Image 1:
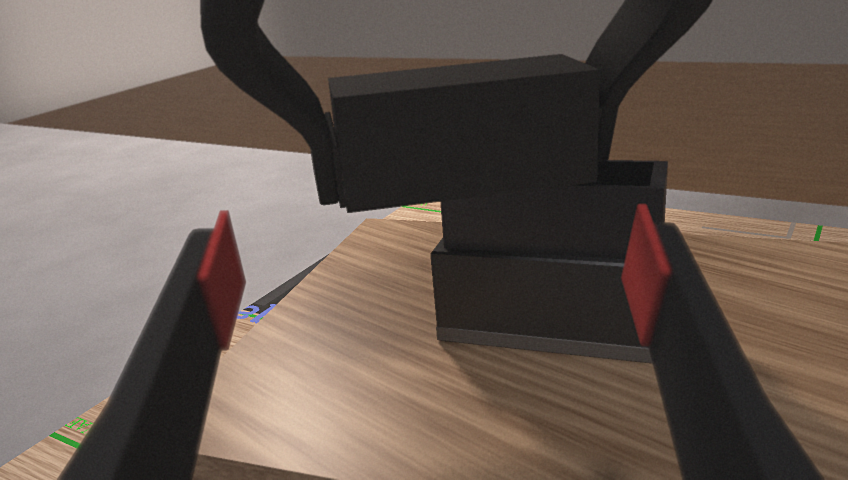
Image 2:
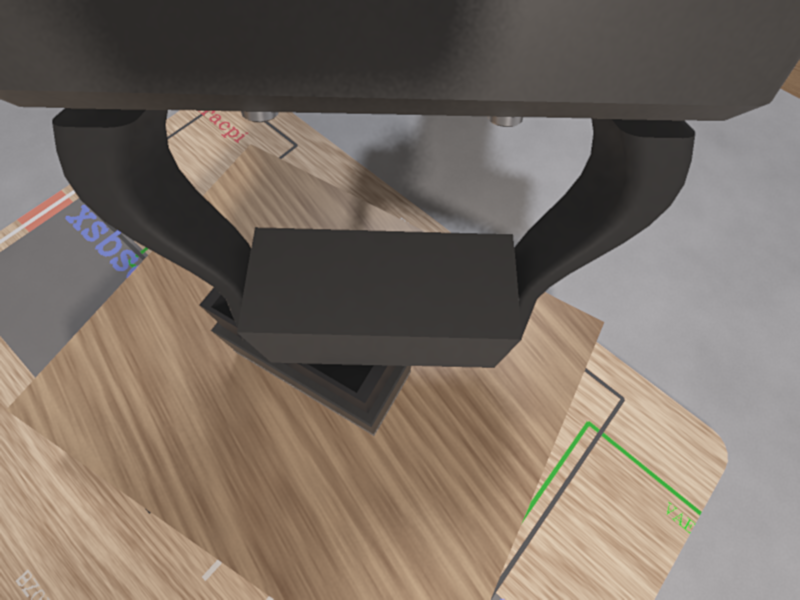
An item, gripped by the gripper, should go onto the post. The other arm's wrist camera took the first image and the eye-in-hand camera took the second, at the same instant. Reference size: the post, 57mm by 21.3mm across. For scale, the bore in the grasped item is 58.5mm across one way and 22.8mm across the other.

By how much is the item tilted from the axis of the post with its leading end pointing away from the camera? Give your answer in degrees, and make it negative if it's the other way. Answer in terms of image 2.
0
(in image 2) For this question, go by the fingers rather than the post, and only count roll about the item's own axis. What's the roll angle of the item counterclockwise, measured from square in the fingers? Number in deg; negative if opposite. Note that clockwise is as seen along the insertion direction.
-2
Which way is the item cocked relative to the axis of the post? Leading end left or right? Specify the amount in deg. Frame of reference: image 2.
1 degree right
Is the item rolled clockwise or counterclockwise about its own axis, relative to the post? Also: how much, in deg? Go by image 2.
29 degrees counterclockwise
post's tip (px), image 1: (553, 171)
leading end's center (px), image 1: (463, 181)
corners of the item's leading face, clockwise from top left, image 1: (340, 181), (561, 154), (597, 182), (347, 213)
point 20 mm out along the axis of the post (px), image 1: (552, 96)
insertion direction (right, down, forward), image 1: [0.09, 0.91, 0.41]
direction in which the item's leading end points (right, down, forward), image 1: [0.07, 0.91, 0.40]
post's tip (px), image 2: (300, 321)
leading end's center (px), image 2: (384, 320)
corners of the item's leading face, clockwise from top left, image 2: (283, 276), (489, 282), (494, 368), (271, 362)
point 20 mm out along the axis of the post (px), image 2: (284, 294)
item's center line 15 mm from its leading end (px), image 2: (383, 301)
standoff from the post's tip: 1 mm
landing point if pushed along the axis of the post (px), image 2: (384, 321)
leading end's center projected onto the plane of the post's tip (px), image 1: (463, 184)
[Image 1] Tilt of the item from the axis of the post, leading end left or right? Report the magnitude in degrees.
1 degree left
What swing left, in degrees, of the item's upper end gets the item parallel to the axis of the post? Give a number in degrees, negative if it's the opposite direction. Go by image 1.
1
